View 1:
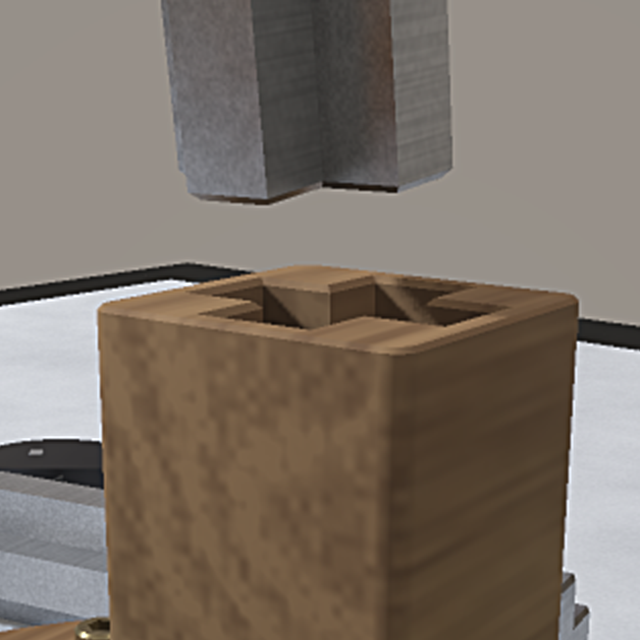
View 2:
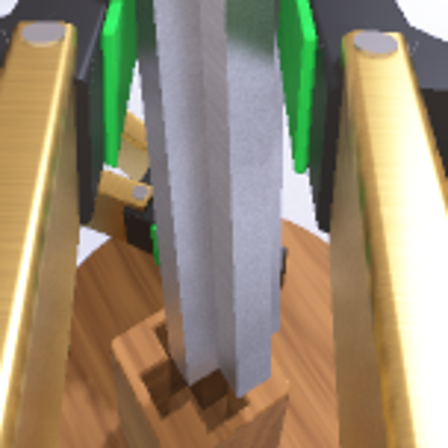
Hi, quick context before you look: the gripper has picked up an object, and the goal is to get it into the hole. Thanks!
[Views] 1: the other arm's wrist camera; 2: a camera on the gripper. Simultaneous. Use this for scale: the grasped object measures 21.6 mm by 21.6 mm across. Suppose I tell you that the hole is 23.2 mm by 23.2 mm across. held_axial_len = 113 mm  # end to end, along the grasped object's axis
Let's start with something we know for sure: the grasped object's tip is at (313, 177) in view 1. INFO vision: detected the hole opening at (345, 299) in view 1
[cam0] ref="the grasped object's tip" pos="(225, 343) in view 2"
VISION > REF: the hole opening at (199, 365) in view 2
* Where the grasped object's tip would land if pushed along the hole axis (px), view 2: (223, 362)
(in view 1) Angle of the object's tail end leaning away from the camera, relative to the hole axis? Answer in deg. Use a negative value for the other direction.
-5
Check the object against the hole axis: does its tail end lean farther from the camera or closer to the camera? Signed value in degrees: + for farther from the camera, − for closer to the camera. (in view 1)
-5
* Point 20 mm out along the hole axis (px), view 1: (348, 34)
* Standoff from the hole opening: 9 mm
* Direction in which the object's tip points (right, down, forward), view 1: [0.06, 0.92, 0.40]
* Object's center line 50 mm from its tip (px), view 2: (218, 181)
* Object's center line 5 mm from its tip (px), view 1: (308, 114)
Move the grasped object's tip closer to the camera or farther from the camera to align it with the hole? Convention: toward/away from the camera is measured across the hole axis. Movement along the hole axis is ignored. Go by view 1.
Closer
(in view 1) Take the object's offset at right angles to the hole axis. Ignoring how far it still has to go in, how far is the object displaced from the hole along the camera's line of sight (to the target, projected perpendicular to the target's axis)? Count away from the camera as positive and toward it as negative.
+5 mm
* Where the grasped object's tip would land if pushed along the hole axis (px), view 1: (312, 289)
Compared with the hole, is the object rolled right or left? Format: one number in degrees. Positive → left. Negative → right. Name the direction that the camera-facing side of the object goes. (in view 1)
+1
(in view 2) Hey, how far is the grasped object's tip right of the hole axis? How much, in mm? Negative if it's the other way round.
+5
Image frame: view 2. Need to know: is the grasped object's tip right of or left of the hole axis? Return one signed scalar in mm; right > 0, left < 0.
+5
